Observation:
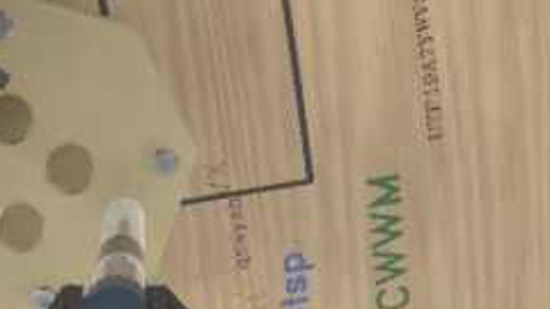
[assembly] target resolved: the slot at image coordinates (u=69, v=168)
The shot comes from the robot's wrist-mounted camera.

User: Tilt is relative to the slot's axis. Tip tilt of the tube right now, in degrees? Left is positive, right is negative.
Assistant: -2°

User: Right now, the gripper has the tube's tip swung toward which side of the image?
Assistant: Right

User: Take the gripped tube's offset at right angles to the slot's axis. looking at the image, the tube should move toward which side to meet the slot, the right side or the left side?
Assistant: the left side

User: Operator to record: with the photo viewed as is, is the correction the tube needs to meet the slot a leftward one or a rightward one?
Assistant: Leftward

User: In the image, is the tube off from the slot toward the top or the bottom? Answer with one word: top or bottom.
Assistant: bottom

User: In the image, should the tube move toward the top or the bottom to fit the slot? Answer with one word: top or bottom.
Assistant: top
